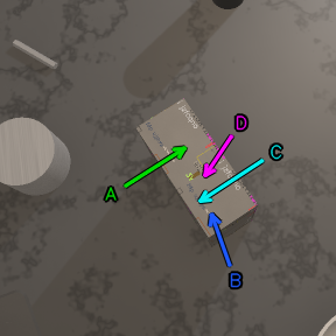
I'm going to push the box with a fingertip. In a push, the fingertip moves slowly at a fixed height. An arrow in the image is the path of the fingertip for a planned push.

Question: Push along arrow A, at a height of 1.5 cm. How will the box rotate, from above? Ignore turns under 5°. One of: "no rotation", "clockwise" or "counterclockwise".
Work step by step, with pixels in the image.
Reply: The push goes from (125, 185) to (184, 148).
In the image, it goes mostly right.
The center of mass is at (198, 177). Projected to the push's height, it's at (200, 184).
The push's line passes above the center of mass.
Pushing right, above the center of mass, turns it clockwise.
Answer: clockwise
